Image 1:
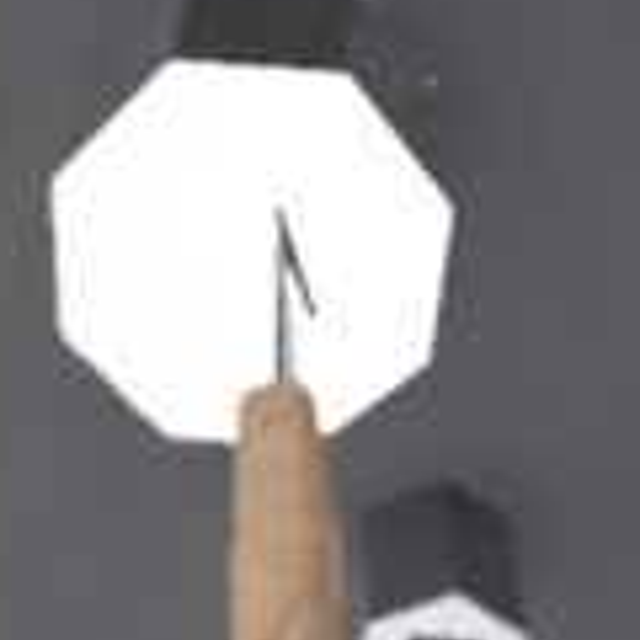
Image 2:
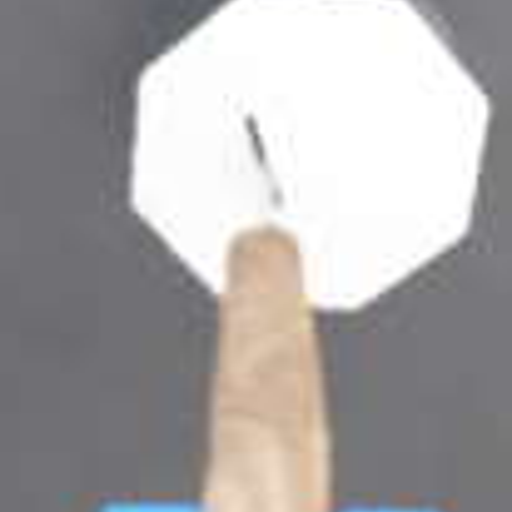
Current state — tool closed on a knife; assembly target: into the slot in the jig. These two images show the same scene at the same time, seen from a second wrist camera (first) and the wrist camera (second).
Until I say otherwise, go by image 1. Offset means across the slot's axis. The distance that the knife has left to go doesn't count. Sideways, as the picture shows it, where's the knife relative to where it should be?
Too far left

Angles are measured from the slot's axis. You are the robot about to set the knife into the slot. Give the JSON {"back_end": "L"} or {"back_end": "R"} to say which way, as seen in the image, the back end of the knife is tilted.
{"back_end": "R"}

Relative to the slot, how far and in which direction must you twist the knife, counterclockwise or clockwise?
Twist it 9° counterclockwise.

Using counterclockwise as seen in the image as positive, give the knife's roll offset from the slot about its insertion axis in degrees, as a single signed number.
-9

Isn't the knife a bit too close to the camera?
Yes

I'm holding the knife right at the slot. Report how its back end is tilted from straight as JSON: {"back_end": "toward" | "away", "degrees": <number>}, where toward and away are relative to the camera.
{"back_end": "away", "degrees": 6}

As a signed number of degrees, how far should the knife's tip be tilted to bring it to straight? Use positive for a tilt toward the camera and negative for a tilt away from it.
-6°
